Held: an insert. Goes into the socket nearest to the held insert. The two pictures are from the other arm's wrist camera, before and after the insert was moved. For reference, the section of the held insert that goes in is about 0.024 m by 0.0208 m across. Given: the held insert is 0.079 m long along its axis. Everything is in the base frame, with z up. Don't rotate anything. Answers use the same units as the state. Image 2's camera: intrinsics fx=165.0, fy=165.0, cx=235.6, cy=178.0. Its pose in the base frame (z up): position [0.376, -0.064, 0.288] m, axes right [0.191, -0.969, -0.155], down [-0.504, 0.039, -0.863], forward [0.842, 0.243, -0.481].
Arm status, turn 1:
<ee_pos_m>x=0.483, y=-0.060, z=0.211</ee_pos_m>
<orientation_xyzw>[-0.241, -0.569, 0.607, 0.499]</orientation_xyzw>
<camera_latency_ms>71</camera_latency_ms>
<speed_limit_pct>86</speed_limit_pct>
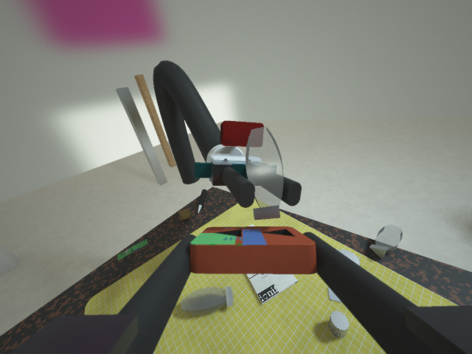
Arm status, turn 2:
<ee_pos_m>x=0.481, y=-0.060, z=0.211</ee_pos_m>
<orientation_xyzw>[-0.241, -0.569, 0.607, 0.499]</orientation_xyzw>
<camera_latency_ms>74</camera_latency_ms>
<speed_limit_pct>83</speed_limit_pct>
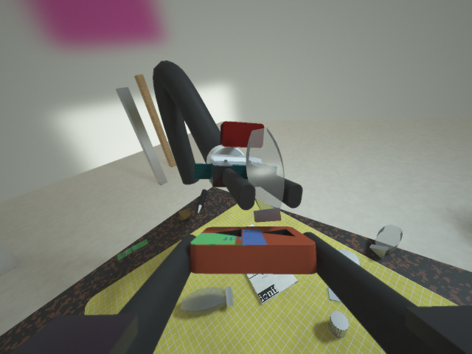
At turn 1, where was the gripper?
x=0.483, y=-0.060, z=0.211
